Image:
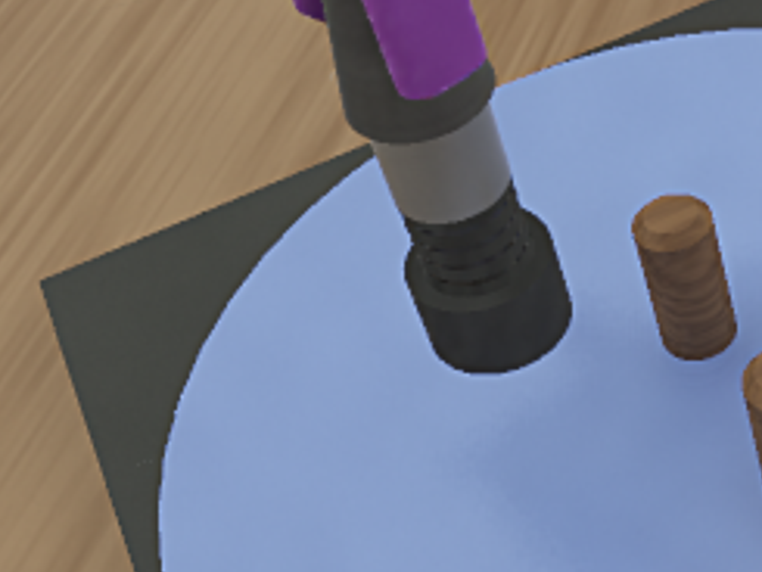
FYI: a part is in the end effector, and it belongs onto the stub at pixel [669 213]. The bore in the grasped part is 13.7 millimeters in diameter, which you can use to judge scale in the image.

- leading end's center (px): (501, 321)
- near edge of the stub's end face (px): (676, 231)
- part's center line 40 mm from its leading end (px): (429, 120)
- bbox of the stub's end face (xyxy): [641, 193, 697, 233]
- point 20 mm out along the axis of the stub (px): (645, 117)
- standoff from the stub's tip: 0 mm
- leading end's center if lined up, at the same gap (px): (669, 212)
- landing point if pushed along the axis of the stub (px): (501, 322)

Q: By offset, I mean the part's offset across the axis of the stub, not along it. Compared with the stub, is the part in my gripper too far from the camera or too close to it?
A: It's too close to the camera.

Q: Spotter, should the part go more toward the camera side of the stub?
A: No

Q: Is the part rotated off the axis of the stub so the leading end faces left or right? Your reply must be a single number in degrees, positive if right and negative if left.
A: -1

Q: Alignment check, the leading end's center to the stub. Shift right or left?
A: right

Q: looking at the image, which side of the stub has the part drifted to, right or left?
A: left
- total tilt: 1 degree
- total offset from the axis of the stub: 32 mm
